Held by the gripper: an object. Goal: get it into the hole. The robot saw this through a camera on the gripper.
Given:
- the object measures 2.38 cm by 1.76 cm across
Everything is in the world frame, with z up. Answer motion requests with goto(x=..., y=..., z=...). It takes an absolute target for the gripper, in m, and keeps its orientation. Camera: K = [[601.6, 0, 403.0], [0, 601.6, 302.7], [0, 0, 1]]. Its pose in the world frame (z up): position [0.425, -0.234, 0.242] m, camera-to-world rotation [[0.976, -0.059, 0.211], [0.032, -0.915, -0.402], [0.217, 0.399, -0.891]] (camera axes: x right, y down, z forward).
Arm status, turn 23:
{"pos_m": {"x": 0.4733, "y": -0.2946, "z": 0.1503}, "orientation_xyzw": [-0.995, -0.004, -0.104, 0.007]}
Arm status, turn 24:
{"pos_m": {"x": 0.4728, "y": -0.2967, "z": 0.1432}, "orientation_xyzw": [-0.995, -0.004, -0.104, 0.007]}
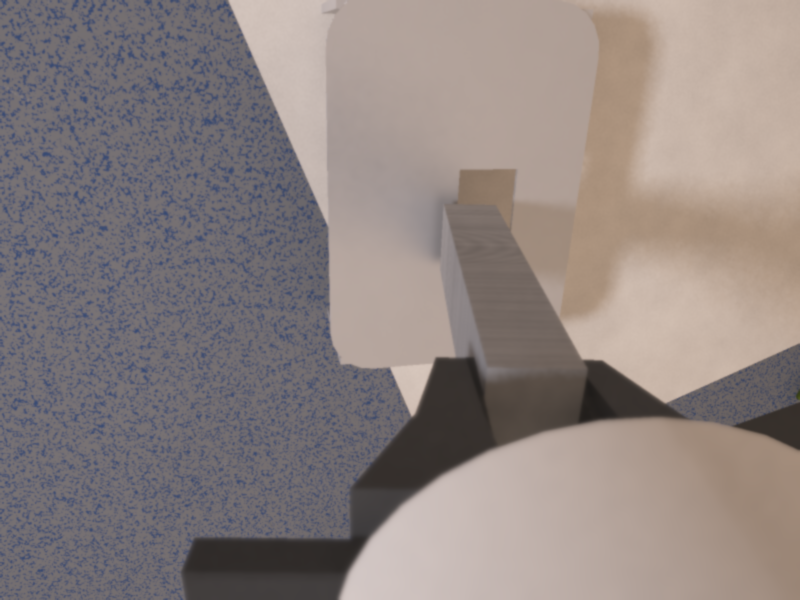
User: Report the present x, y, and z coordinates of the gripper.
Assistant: {"x": 0.4728, "y": -0.2967, "z": 0.1432}
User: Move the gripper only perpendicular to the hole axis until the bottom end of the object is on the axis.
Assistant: goto(x=0.4809, y=-0.2880, z=0.1432)
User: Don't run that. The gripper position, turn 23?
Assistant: {"x": 0.4733, "y": -0.2946, "z": 0.1503}
